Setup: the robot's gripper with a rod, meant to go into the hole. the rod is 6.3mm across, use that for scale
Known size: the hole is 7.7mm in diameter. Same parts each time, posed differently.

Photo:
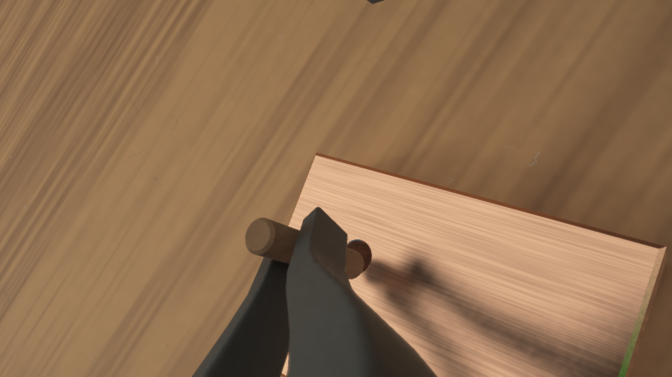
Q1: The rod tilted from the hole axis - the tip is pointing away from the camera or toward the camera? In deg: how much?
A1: 0 degrees
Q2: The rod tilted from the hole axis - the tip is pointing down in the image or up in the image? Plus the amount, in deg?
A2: 0 degrees
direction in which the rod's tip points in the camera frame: [0.51, 0.27, 0.82]

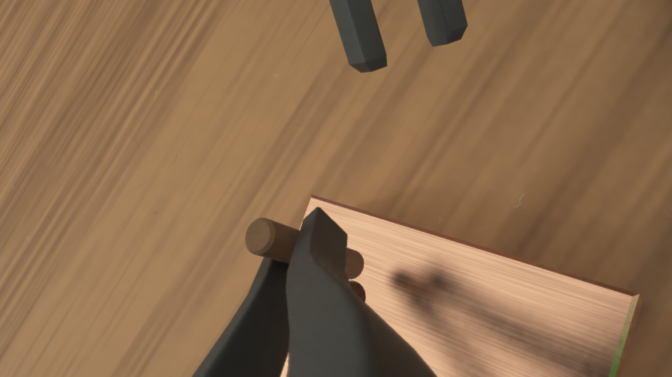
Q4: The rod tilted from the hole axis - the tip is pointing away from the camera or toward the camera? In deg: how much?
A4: 0 degrees
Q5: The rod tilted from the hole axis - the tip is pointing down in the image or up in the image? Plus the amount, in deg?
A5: 0 degrees
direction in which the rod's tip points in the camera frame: [0.51, 0.27, 0.82]

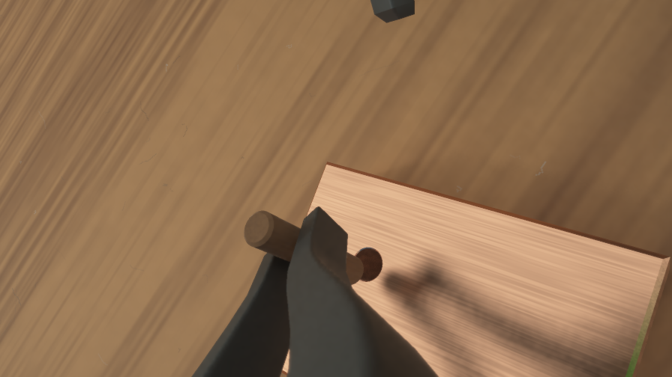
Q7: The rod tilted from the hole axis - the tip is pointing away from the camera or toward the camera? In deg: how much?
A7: 2 degrees toward
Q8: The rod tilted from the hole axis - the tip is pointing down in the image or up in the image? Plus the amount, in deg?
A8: 4 degrees down
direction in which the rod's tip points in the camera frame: [0.51, 0.35, 0.78]

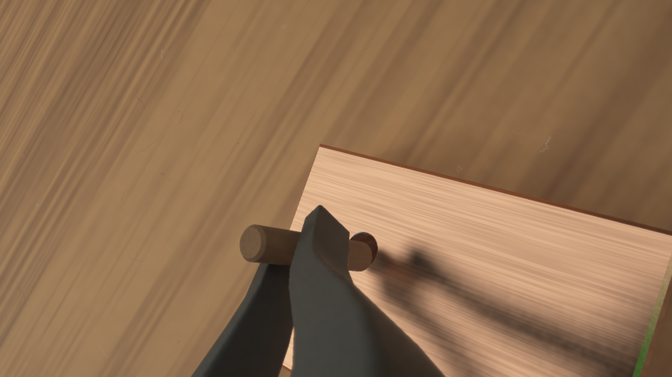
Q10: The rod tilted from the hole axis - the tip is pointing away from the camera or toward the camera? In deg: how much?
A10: 4 degrees toward
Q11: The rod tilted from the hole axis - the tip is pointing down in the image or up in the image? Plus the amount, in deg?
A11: 5 degrees up
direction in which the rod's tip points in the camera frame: [0.61, 0.17, 0.77]

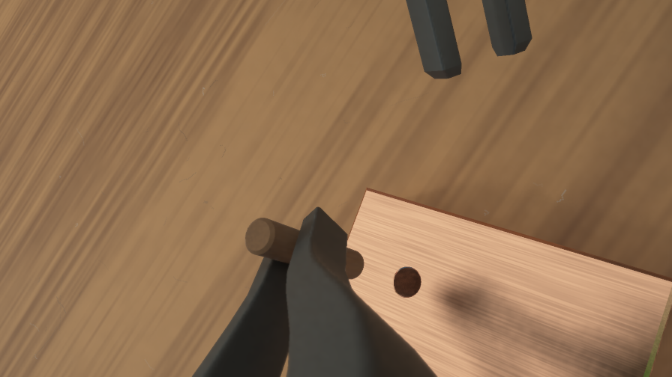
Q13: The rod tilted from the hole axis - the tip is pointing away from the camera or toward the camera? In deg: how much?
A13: 0 degrees
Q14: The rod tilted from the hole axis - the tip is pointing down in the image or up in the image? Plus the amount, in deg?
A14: 0 degrees
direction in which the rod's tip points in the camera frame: [0.51, 0.27, 0.82]

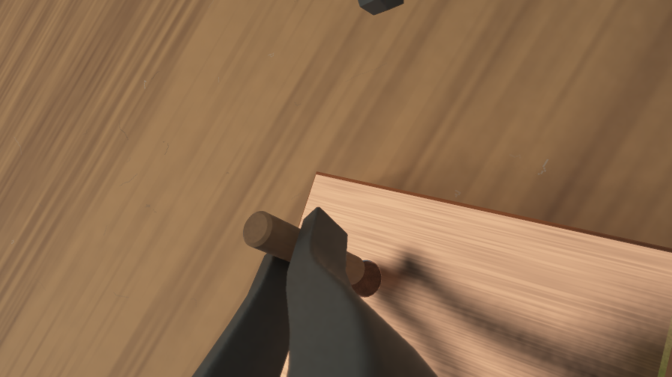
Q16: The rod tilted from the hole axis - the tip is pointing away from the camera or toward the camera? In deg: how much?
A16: 3 degrees toward
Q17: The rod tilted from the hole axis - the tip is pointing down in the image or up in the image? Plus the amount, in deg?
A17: 4 degrees down
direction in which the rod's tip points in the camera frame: [0.53, 0.34, 0.78]

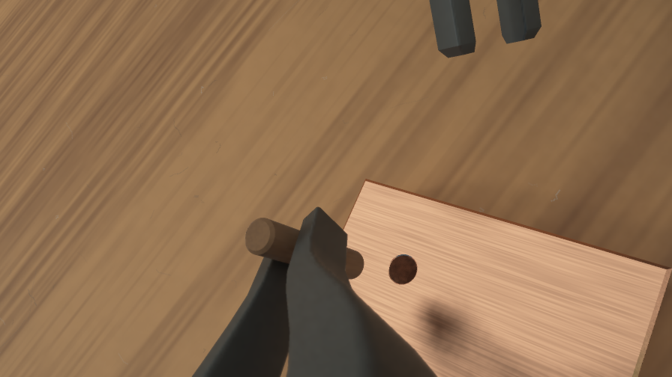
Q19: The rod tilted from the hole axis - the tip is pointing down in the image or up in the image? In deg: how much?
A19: 5 degrees up
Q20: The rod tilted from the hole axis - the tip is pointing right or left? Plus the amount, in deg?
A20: 4 degrees right
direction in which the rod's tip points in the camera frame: [0.51, 0.27, 0.82]

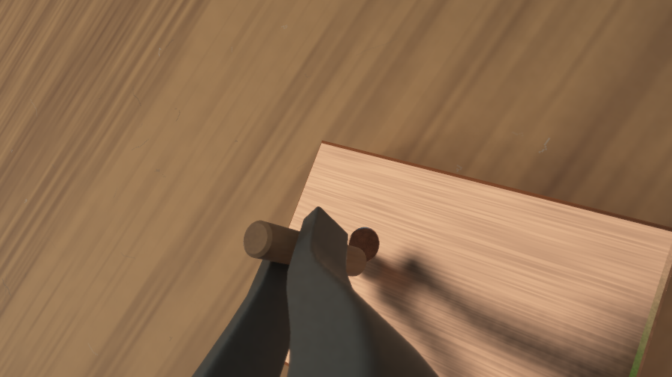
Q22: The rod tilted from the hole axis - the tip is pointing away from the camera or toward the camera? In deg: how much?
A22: 1 degree toward
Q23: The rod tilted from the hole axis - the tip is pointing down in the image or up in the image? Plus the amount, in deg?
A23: 3 degrees up
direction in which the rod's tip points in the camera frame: [0.54, 0.23, 0.81]
